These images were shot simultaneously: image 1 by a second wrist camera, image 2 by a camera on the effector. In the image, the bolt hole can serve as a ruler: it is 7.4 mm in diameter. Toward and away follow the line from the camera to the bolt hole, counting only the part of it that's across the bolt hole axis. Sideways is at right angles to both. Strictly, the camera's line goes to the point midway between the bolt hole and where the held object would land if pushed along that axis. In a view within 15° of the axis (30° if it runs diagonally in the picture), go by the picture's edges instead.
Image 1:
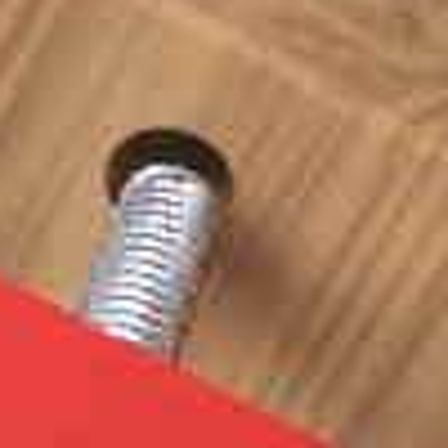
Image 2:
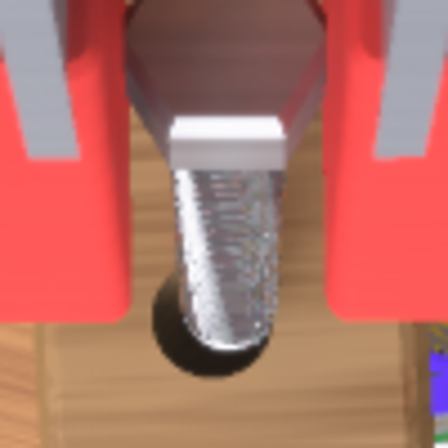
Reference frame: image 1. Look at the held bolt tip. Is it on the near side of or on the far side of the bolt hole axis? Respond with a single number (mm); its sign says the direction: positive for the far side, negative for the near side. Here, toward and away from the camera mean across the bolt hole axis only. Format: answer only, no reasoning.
1

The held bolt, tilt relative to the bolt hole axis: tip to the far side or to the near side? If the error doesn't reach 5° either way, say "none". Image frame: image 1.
none

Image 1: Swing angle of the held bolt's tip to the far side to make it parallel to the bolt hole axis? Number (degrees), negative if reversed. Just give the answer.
1.2

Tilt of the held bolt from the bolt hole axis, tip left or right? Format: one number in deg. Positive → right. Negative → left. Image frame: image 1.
-1.7
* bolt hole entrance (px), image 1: [169, 184]
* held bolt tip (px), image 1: [172, 207]
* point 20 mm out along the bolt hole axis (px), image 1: [86, 384]
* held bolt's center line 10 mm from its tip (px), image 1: [137, 307]
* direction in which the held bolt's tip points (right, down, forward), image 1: [0.00, -0.49, 0.87]
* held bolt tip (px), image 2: [229, 304]
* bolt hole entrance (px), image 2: [212, 318]
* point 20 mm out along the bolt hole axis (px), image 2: [202, 217]
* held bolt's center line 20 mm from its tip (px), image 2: [227, 189]
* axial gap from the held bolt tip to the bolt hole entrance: 0 mm
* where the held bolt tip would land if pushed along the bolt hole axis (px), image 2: [229, 305]
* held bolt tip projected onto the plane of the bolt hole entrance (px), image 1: [173, 204]
